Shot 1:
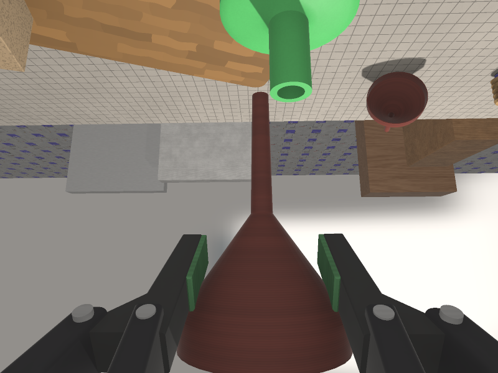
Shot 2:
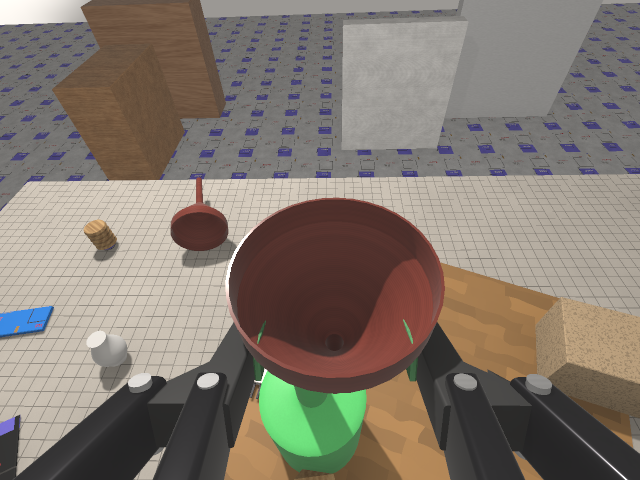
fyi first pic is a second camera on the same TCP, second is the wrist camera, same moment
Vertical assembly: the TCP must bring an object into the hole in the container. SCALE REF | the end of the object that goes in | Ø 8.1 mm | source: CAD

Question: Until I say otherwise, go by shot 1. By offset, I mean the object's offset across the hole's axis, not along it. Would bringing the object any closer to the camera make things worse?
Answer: Yes

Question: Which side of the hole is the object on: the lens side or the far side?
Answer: the lens side

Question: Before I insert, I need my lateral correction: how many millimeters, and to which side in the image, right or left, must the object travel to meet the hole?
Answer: 12.7 mm, right

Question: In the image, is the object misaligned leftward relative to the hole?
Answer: Yes

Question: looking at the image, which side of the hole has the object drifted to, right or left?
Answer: left
